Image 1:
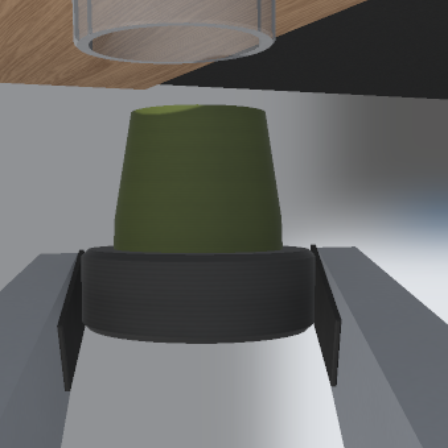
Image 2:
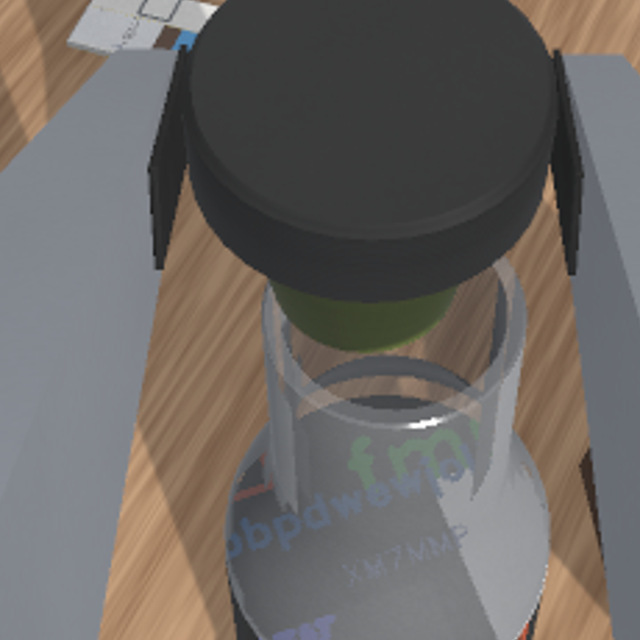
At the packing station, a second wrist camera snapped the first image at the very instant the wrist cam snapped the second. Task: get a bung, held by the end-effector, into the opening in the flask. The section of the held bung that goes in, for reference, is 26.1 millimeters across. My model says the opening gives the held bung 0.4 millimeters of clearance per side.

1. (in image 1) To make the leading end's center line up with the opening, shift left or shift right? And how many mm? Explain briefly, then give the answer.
Leading end at (198, 113), opening at (174, 45)
Gap along the axis ≈ 10.7 mm
Pushed straight in, it lands at (197, 42)
Its miss has a component of 22.4 px right
Scale that way ≈ 6.46 px/mm
Offset = 22.4 / 6.46 = 3.5 mm
Answer: Left, 3.5 mm

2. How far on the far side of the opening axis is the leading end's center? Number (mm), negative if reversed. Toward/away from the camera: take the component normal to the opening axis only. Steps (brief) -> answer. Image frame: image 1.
Image 1: leading end at (198, 113), opening at (174, 45)
Image 2: leading end at (364, 272), opening at (394, 308)
Let g be the gap along the axis, d the offset away from image 1's camera, and s the offset to the right in image 1
s ≈ 3.5 mm
In image 1 it looks 10.0 mm out along the axis: 0.98 g + 0.2 d = 10.0
In image 2 it looks 3.9 mm out along the axis: 0.54 g + 0.84 d - 0.01 s = 3.9
Solving: g = 10.6 mm, d = -2.2 mm
Answer: -2.2

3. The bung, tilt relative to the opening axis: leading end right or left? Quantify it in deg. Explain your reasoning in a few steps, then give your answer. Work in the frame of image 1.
Leading end at (198, 113)
30 mm back along its center line: (197, 305)
If it were straight, that would be at (200, 305)
The difference has a component of 3.0 px left
At about 6.3 px/mm, that's 3.0 / 6.3 = 0.5 mm
Its rear end leans asin(0.5 / 30) = 1° that way, so its leading end points right
Answer: Right, 1°

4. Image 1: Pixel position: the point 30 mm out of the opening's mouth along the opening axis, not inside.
(178, 237)

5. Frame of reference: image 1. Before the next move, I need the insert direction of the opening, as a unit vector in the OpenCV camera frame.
[-0.02, -0.99, -0.11]

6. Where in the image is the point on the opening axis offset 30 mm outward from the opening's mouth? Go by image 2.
(398, 150)

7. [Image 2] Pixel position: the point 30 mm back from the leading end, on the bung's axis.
(370, 100)

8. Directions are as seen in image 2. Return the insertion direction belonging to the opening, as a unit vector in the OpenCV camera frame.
[-0.01, 0.64, 0.77]

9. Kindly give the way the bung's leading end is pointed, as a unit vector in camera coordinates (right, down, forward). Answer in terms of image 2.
[-0.03, 0.64, 0.77]

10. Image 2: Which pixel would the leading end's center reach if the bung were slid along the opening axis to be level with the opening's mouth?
(364, 324)

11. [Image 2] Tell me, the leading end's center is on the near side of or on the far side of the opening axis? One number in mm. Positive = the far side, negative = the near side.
-2.2

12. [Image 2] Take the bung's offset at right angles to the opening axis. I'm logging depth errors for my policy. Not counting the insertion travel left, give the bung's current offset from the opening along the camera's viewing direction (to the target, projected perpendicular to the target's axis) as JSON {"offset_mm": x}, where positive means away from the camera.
{"offset_mm": -2.2}
